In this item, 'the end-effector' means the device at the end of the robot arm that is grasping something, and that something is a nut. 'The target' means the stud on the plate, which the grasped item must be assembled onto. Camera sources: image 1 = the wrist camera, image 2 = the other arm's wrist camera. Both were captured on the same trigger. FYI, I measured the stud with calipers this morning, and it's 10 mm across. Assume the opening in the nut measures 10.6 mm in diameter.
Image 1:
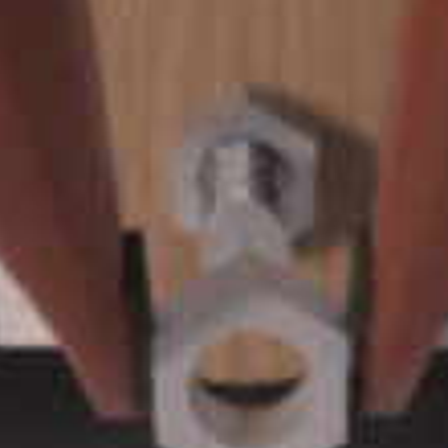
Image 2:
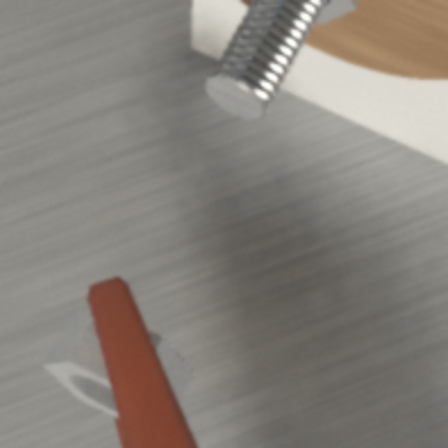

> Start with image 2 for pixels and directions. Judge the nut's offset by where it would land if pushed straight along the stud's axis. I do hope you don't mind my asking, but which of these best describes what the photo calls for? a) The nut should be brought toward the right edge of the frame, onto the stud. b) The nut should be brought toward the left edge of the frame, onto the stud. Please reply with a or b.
b
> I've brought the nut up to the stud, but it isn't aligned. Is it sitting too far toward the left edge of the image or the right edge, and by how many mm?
The right edge, 3.8 mm
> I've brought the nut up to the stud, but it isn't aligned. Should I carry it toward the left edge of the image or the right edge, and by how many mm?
The left edge, 3.8 mm
